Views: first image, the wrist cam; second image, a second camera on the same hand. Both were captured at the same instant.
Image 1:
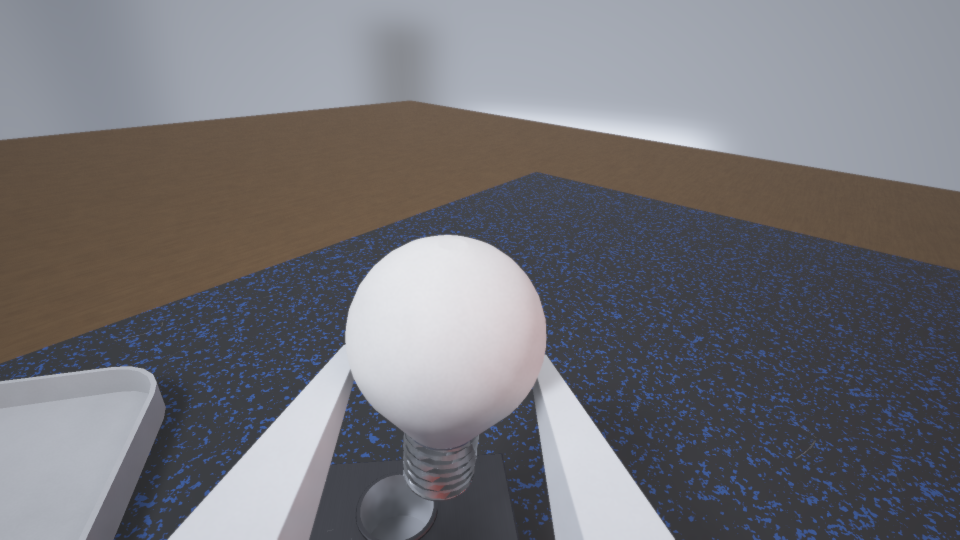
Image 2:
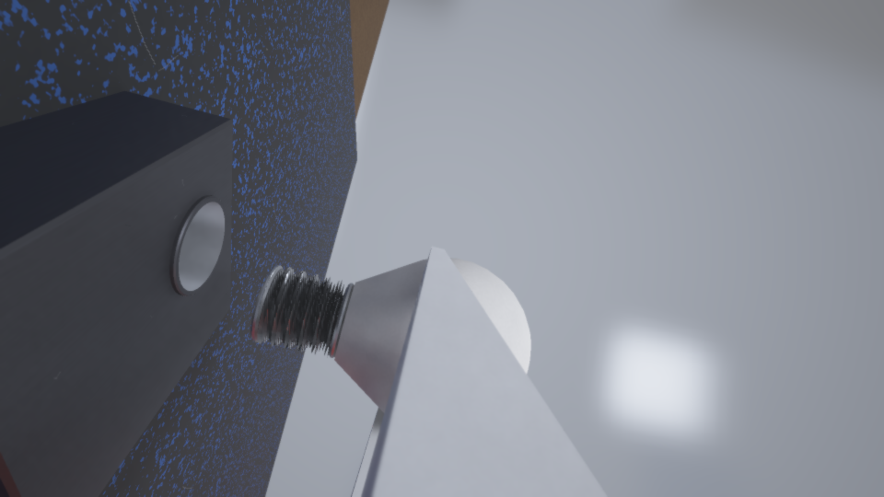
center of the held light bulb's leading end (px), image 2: (265, 302)
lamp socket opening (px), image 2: (203, 246)
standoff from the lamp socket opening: 19 mm
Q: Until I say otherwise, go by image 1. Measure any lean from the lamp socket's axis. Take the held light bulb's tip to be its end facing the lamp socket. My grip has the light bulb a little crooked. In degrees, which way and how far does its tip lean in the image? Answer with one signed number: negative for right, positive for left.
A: 2°
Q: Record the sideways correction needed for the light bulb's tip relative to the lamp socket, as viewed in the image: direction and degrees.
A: Right, 2°
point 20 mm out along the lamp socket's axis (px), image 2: (271, 261)
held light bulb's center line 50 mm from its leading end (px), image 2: (415, 336)
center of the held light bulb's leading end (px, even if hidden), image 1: (439, 471)
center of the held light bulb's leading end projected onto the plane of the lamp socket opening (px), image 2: (203, 288)
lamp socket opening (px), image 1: (397, 505)
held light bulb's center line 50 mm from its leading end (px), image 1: (445, 360)
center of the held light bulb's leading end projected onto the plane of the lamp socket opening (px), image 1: (438, 505)
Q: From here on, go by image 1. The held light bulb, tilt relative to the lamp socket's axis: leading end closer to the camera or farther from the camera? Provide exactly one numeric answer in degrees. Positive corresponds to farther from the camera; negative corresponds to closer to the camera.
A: -1
